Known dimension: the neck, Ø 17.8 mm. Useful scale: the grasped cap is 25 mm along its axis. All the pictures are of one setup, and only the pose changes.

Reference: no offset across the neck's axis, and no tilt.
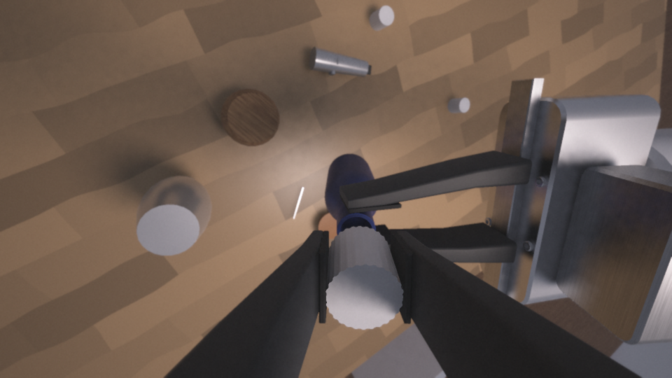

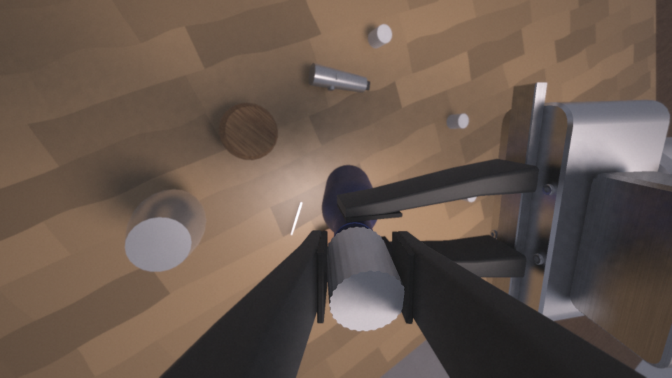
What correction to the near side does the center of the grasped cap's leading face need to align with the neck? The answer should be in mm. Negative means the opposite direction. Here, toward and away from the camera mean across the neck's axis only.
0.0
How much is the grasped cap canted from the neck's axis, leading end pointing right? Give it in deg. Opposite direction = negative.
-5
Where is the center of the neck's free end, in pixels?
(354, 242)

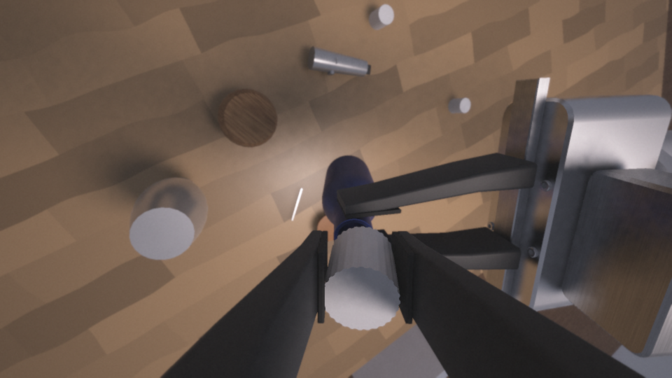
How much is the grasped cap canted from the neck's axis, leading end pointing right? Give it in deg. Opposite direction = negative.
5
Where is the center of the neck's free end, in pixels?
(354, 238)

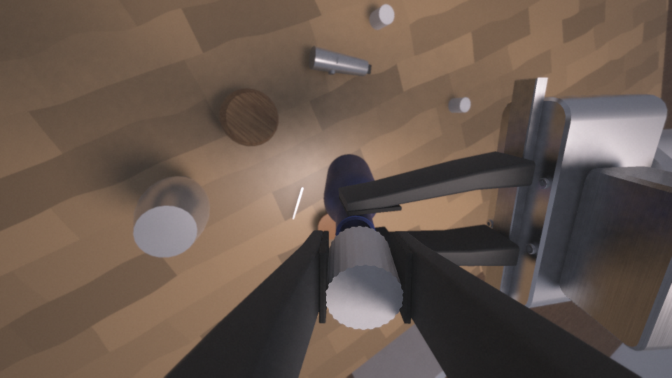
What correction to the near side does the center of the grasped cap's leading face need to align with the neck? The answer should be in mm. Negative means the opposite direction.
0.1
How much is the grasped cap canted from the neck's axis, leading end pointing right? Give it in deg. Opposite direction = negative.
0
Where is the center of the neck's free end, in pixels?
(355, 234)
